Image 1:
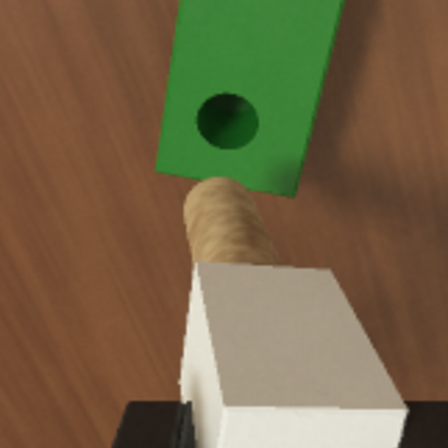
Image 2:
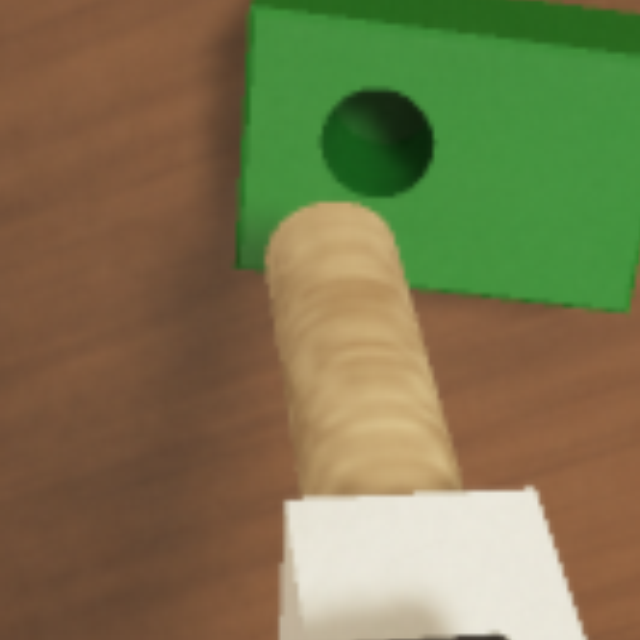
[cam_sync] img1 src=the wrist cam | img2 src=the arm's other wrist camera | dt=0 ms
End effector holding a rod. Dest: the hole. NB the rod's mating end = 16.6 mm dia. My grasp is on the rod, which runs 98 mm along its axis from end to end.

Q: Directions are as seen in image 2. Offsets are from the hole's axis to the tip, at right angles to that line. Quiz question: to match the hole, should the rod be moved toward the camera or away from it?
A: Toward it

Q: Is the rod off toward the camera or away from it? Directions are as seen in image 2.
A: away

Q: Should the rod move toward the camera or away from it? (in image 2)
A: toward

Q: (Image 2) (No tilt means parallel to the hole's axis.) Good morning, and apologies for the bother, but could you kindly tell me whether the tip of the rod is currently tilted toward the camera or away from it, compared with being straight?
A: Toward

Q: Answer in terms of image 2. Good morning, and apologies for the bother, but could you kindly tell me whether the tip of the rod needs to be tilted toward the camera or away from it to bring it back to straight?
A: Away

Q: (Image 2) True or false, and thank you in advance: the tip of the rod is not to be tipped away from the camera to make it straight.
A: False

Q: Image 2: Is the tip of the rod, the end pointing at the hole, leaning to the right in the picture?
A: No

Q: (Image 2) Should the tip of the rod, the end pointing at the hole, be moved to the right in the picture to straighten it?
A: Yes

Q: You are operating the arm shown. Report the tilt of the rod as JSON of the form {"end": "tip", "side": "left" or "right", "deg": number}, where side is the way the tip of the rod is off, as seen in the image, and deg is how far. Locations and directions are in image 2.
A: {"end": "tip", "side": "left", "deg": 12}

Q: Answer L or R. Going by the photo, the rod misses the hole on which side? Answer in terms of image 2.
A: L

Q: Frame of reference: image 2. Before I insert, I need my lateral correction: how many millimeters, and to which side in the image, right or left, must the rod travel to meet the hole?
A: 4.1 mm, right
